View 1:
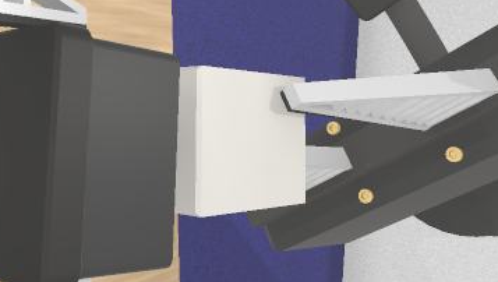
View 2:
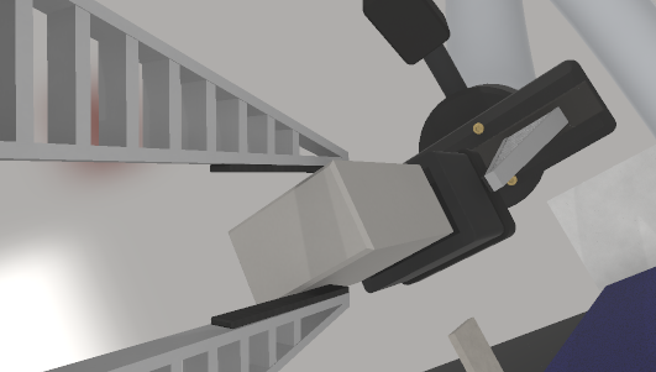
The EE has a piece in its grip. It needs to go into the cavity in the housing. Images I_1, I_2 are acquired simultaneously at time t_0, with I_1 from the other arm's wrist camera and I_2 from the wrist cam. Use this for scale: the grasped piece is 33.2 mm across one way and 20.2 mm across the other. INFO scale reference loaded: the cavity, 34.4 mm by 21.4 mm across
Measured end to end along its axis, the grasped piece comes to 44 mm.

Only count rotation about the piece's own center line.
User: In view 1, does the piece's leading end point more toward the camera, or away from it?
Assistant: toward

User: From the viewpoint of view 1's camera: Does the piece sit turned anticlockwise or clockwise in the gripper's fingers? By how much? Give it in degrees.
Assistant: clockwise, 29 degrees

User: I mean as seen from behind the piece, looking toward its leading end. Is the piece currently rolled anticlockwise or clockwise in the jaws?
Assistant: anticlockwise
